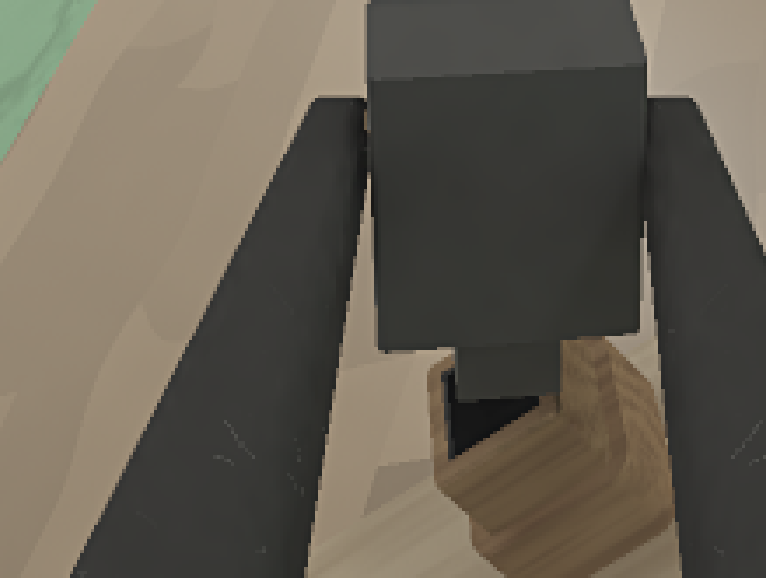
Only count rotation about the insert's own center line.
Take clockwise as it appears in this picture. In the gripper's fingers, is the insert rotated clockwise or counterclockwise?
counterclockwise
